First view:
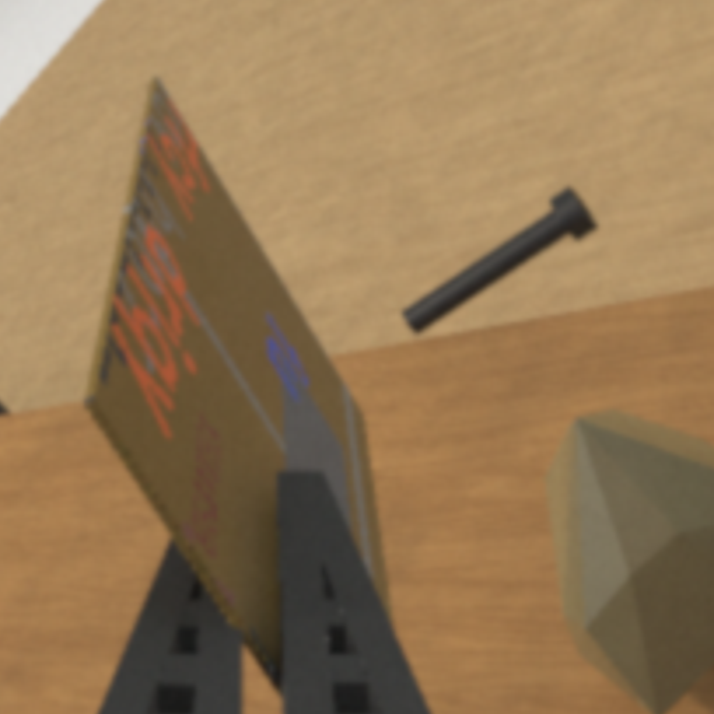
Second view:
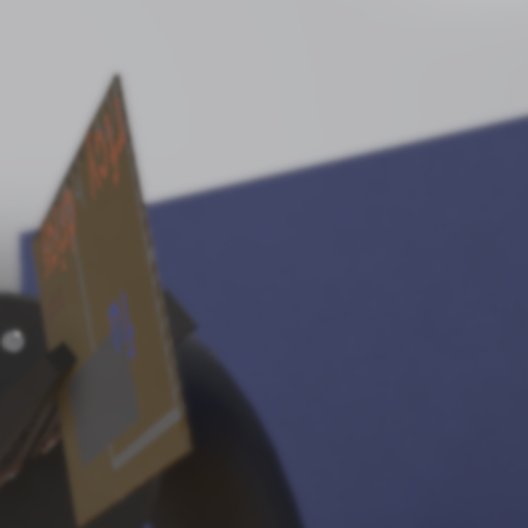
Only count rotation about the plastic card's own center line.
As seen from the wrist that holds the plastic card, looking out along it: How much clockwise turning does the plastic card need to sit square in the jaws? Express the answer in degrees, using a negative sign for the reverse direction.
29.5

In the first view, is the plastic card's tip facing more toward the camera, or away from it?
away

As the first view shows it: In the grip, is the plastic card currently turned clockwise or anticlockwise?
anticlockwise

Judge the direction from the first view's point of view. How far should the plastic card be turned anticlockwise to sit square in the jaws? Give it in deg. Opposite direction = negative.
-29.5

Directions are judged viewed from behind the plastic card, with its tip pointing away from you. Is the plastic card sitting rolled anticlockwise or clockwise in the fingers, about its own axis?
anticlockwise
